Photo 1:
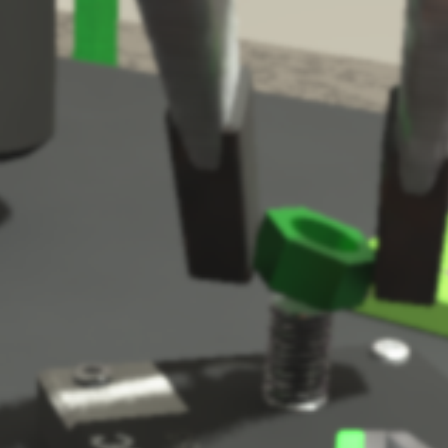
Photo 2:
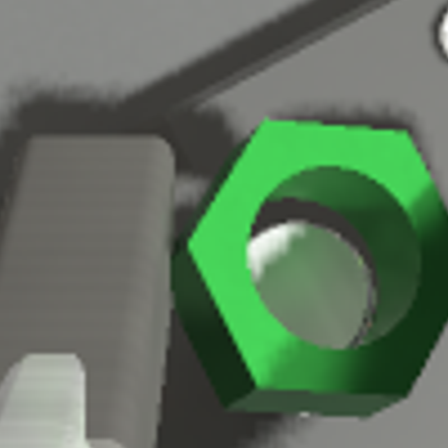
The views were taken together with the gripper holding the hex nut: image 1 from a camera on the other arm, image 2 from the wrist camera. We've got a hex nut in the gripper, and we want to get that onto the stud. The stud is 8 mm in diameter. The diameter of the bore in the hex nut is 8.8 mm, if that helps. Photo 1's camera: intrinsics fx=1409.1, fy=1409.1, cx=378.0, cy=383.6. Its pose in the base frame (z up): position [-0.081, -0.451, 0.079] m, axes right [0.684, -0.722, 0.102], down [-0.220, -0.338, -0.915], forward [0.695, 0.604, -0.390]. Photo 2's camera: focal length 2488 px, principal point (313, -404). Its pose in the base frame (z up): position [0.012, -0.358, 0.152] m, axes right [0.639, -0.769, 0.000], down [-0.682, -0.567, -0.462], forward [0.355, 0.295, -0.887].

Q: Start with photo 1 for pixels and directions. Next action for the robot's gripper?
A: Swing the hex nut's back end 16 deg to the left, pivoting on its lower end. Then guide it straight on.
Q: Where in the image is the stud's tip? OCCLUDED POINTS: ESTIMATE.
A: (302, 302)
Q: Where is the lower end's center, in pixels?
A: (304, 285)
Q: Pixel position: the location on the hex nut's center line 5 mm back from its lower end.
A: (319, 248)
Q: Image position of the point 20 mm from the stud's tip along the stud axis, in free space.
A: (317, 137)
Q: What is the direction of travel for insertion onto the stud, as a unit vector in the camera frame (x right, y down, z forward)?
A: [-0.10, 0.92, 0.39]
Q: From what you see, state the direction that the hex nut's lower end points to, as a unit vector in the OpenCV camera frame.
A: [-0.38, 0.84, 0.38]
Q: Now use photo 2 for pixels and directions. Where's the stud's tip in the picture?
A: (297, 295)
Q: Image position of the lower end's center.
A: (296, 284)
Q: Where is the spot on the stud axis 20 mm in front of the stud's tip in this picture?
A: (294, 199)
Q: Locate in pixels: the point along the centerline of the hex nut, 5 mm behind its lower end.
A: (324, 263)
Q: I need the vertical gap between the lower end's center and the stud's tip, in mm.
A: 2.1 mm
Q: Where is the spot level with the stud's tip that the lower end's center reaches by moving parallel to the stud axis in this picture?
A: (296, 293)
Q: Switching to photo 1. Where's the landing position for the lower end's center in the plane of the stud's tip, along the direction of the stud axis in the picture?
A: (302, 301)
